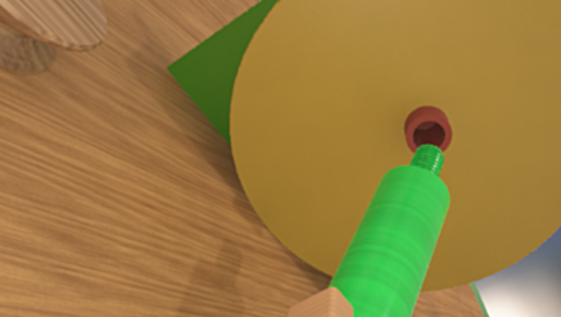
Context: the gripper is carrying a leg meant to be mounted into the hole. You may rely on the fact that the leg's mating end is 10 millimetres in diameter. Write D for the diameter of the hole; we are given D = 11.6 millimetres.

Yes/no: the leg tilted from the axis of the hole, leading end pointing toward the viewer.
yes
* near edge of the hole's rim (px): [425, 121]
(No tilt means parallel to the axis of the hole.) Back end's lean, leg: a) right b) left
b
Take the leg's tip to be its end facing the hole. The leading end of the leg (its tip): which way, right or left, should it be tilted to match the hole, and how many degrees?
Left, 21°
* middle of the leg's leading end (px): [429, 156]
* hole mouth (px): [429, 136]
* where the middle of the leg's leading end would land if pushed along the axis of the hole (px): [424, 134]
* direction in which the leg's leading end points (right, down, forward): [0.31, -0.64, 0.70]
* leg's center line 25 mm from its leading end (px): [409, 204]
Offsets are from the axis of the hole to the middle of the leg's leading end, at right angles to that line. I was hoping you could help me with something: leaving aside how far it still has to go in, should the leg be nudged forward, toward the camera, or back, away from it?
back
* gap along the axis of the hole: 18.5 mm
